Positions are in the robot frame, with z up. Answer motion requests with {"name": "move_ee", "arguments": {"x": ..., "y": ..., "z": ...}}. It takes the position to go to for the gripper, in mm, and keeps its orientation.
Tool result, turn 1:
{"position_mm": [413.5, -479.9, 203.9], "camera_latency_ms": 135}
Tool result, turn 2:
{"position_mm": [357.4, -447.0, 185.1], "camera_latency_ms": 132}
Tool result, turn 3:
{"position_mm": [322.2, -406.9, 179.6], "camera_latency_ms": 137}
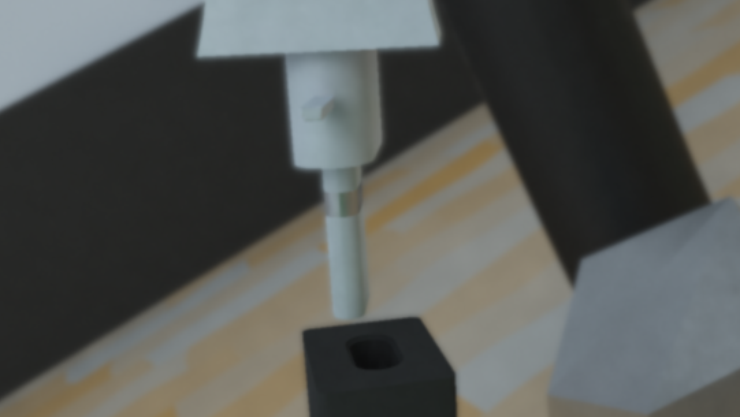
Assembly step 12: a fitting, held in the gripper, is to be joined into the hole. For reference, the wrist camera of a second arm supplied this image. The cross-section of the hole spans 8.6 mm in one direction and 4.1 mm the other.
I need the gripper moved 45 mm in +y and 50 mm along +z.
{"name": "move_ee", "arguments": {"x": 322.2, "y": -361.9, "z": 229.6}}
